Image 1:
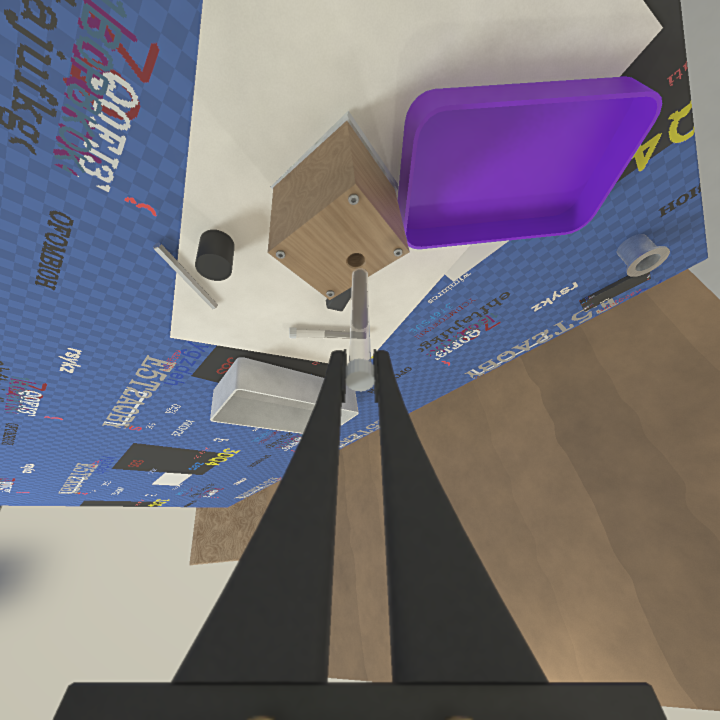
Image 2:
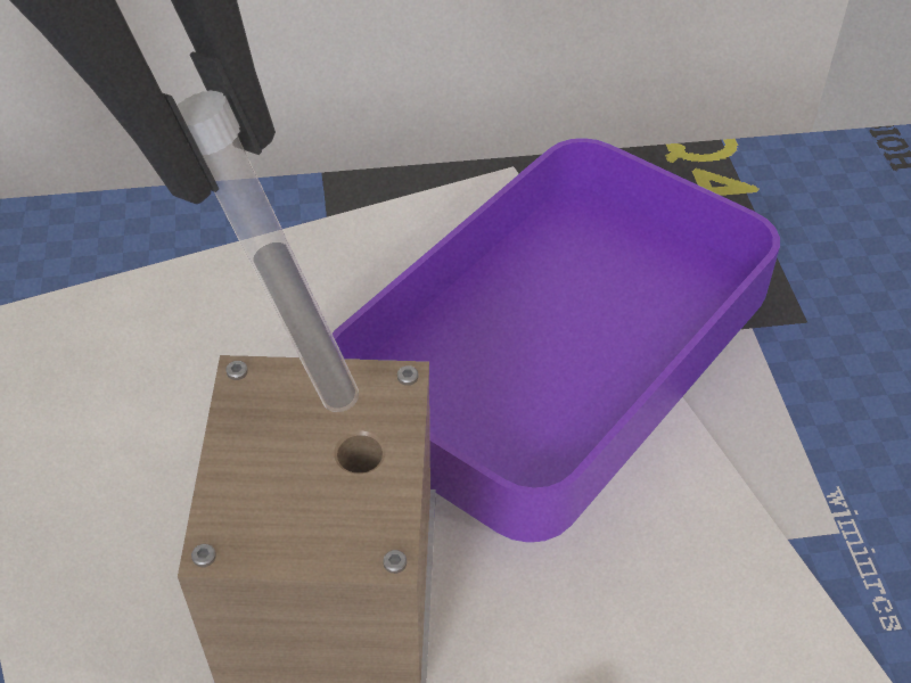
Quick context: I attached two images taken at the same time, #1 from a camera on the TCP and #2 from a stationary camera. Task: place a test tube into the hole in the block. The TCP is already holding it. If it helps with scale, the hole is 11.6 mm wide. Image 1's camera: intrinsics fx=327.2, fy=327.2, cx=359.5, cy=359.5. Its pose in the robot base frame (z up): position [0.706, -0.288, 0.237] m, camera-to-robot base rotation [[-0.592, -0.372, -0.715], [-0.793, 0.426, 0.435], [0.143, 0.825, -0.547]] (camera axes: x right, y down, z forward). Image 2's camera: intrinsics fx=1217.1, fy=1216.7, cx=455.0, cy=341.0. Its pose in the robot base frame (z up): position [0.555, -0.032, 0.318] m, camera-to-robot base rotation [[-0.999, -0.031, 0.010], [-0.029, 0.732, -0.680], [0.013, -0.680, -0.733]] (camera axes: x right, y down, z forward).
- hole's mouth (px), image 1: [356, 261]
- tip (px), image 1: [360, 274]
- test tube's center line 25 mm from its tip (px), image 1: [360, 296]
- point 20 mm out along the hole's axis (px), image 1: [358, 284]
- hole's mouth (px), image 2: [359, 452]
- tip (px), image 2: [342, 399]
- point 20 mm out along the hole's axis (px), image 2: [355, 406]
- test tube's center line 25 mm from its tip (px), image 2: [307, 329]
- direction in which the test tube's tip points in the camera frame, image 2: [0.26, 0.69, 0.68]
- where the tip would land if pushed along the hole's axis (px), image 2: [346, 439]
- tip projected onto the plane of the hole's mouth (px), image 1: [357, 254]

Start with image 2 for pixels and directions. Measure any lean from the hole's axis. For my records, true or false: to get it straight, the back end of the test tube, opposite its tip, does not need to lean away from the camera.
True

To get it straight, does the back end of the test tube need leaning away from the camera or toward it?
Toward the camera

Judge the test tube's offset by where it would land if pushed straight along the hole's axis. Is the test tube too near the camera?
No

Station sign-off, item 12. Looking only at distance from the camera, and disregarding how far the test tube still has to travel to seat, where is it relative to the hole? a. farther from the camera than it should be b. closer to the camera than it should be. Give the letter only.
a

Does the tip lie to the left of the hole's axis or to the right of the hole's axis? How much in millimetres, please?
3 mm left

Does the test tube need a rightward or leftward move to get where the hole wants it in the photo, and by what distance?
Rightward, 3 mm

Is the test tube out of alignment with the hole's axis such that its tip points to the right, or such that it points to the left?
right

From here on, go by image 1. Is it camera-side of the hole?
Yes.

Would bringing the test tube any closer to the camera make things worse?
Yes

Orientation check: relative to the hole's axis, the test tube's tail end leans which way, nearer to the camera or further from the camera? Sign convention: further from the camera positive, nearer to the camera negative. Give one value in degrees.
-17

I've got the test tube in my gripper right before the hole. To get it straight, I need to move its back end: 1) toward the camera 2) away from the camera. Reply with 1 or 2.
2
